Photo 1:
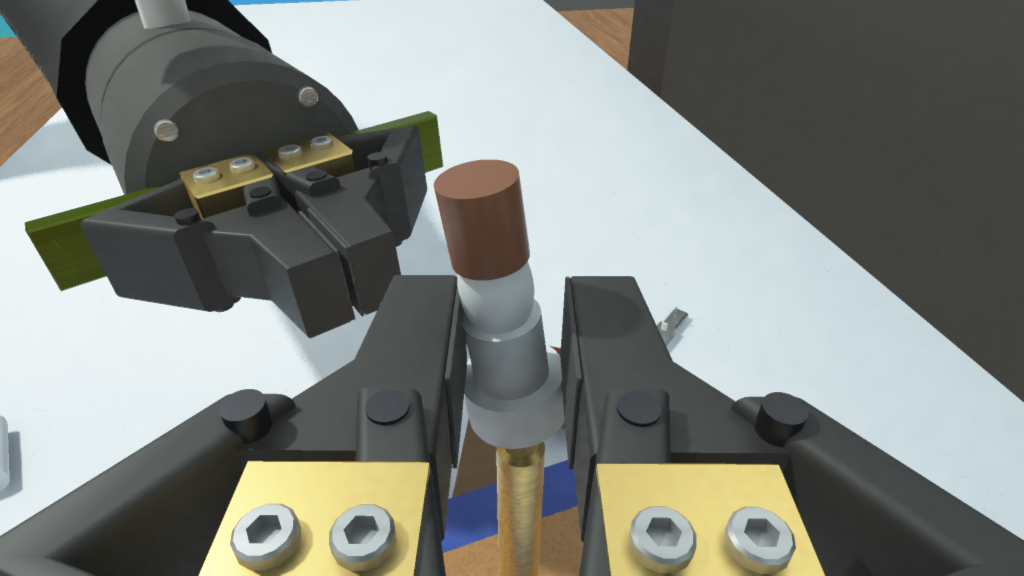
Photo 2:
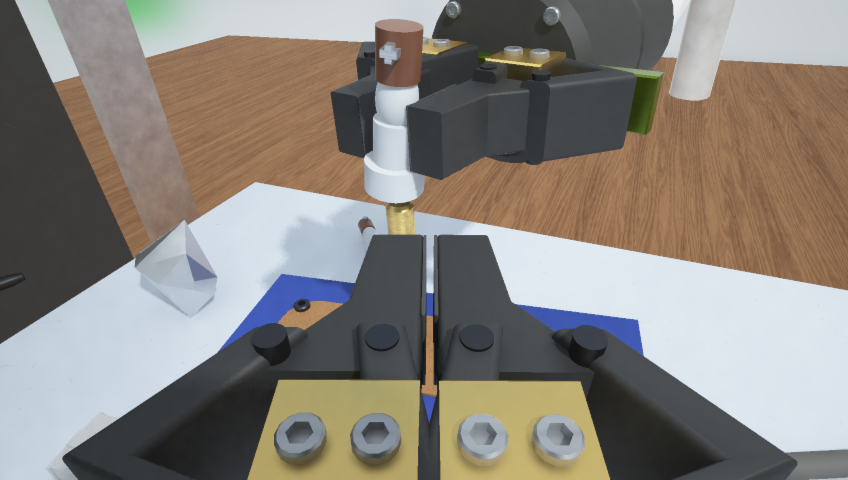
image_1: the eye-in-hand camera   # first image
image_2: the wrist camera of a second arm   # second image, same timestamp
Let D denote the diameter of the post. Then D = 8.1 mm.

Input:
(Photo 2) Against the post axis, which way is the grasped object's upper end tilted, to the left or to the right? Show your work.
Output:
Leading end at (394, 187)
30 mm back along its center line: (397, 78)
If it were straight, that would be at (384, 75)
The difference has a component of 12.5 px to the right
At about 4.21 px/mm, that's 12.5 / 4.21 = 3.0 mm
Its upper end leans asin(3.0 / 30) = 6° that way, so its leading end points to the left
=> Right
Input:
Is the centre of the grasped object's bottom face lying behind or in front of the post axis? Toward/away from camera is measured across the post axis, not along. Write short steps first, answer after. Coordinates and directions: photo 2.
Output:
Photo 2: leading end at (394, 187), post at (399, 202)
Photo 1: leading end at (518, 410), post at (520, 443)
Let g be the gap along the axis, d the offset away from photo 2's camera, and s the offset to the right in photo 2
s ≈ -1.0 mm
In photo 2 it looks 4.1 mm out along the axis: 0.88 g + 0.48 d = 4.1
In photo 1 it looks 5.2 mm out along the axis: 0.64 g - 0.57 d - 0.52 s = 5.2
Solving: g = 5.7 mm, d = -1.8 mm
=> In front
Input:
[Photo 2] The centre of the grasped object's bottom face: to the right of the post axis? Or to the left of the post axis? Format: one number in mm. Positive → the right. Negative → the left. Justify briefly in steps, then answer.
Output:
Leading end at (394, 187), post at (399, 202)
Gap along the axis ≈ 5.7 mm
Pushed straight on, it lands at (395, 205)
Its miss has a component of 3.7 px to the left
Scale that way ≈ 3.54 px/mm
Offset = 3.7 / 3.54 = 1.0 mm
=> -1.0
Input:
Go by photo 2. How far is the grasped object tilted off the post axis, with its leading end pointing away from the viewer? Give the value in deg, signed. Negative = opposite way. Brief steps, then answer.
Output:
If it were straight, the grasped object would be seen about 63° from end-on
It's seen about 58° from end-on
Its upper end leans 63 - 58 = 5° toward the viewer, so its leading end points away from the viewer
=> 5
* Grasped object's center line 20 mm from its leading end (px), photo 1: (501, 314)
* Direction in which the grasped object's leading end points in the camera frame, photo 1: [0.13, 0.80, 0.58]
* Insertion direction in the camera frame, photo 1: [0.00, 0.81, 0.59]
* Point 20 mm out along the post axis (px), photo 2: (393, 134)
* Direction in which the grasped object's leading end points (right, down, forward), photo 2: [-0.07, 0.78, 0.62]
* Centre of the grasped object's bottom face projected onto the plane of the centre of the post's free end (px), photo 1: (518, 433)
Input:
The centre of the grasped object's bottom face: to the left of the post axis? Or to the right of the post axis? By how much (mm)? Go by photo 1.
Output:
0.4 mm left
